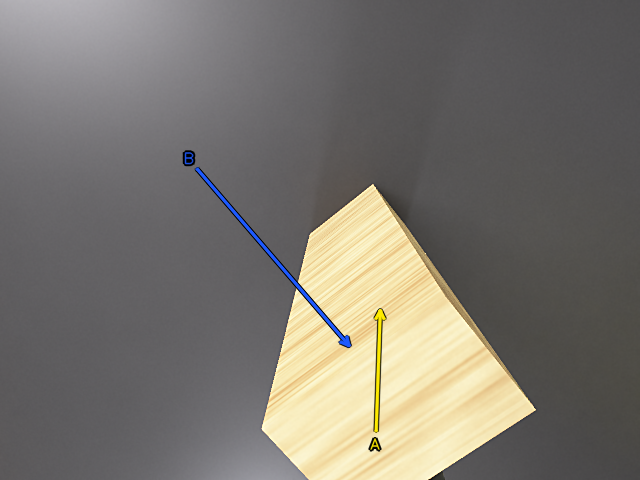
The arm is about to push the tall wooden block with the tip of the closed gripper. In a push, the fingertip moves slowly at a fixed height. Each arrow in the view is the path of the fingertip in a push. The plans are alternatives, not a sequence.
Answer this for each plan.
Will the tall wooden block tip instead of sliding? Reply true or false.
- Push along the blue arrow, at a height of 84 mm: true
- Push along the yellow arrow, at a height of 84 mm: true
